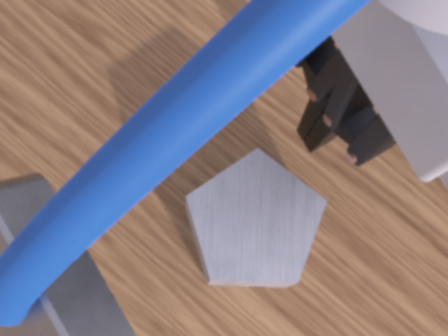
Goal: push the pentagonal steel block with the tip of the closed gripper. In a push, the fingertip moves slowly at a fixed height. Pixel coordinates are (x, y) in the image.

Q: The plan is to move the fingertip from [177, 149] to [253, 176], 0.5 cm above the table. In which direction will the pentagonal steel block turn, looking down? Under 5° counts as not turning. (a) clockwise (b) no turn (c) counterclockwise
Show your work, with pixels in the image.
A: In the image, it goes mostly right.
The center of mass is at [251, 227].
The push's line passes above the center of mass.
Pushing right, above the center of mass, turns it clockwise.
Answer: a
